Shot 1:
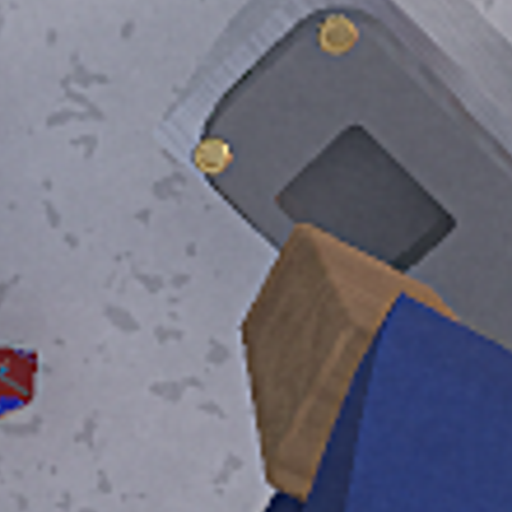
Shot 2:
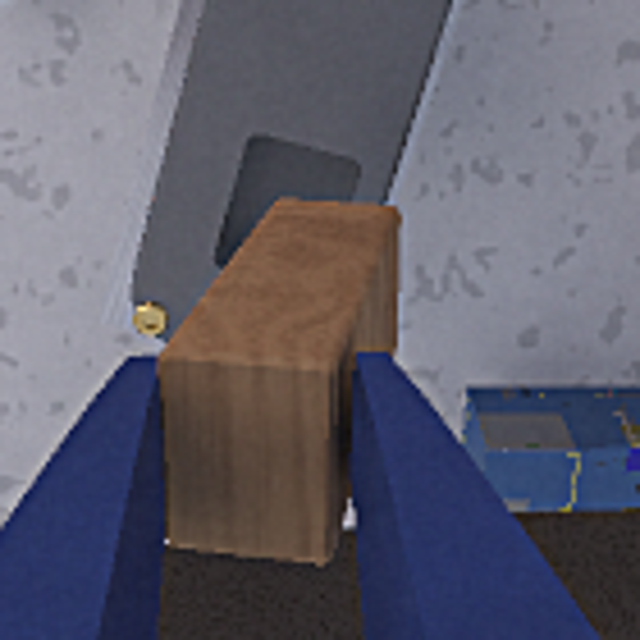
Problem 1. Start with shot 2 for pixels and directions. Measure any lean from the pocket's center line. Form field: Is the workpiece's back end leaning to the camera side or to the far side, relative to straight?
The back end leans 5° to the camera side.

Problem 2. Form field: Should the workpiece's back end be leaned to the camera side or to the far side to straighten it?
The back end should be leaned 5° to the far side.

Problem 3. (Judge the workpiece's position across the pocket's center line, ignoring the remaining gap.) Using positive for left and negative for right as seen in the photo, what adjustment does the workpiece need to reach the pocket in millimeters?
+7 mm

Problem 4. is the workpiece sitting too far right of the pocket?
yes

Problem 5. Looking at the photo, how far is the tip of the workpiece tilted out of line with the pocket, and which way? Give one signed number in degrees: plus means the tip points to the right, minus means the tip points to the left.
12°

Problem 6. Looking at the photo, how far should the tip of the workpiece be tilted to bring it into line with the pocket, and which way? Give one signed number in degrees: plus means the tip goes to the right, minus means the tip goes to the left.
-12°

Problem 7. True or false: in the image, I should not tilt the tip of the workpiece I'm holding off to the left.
False

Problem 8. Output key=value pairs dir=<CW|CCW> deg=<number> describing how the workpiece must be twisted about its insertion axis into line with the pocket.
dir=CW deg=16
